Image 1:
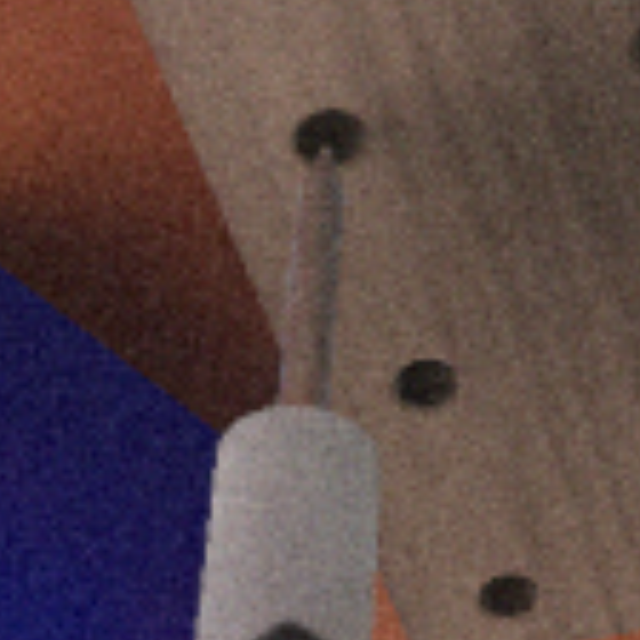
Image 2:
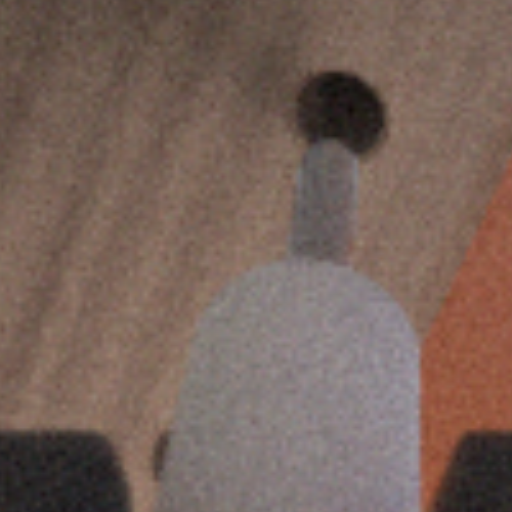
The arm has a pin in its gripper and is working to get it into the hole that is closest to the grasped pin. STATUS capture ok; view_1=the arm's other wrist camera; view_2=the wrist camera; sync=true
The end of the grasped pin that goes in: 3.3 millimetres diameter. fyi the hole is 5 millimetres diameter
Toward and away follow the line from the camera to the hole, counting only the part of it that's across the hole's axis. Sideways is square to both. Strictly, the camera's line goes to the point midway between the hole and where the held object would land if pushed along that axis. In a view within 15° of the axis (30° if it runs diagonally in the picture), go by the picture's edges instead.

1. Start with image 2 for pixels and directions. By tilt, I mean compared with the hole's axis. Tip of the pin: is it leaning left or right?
Left.
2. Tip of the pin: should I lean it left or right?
Right.
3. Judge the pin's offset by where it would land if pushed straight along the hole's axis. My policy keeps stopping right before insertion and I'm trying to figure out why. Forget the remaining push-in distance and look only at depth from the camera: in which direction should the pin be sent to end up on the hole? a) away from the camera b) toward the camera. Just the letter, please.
b
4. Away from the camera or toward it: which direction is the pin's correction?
Toward the camera.
